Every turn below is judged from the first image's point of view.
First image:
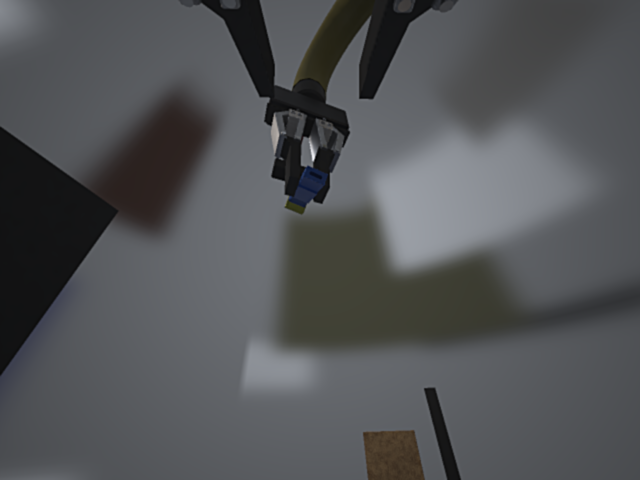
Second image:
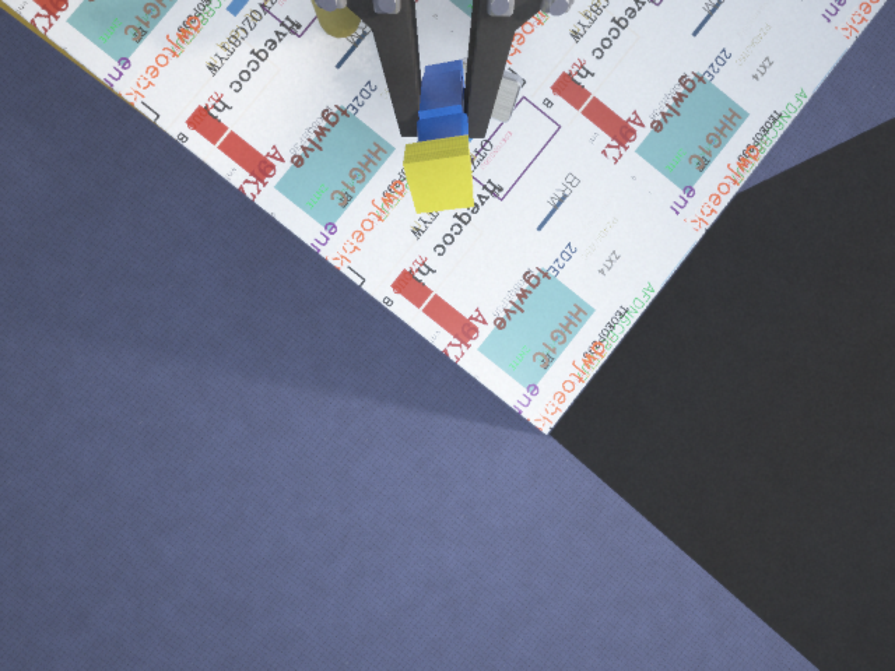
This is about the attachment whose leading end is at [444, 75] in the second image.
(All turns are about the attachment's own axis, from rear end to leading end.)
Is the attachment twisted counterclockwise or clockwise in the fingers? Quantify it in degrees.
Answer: 10° clockwise

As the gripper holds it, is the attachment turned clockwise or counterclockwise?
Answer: Clockwise
